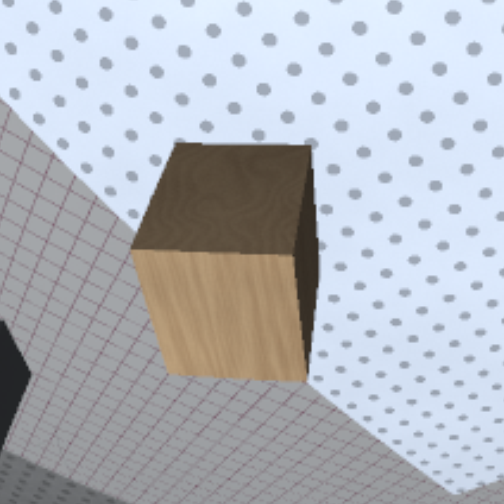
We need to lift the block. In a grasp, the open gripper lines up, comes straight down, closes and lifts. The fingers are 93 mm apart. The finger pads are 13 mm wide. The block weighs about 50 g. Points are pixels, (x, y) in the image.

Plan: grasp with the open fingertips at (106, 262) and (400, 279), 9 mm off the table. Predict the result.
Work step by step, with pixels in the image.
Way in: clear.
The fingers overlap it by 36 mm from their tips.
Width at the pads: 39 mm
Once gripped, the pads press on it head-on.
Weight: about 50 g
Center of mass: (238, 261), 21 mm horizontally from the middle of where it's gripped
The pads can hold that.
Answer: It's held firmly, and lifts cleanly.
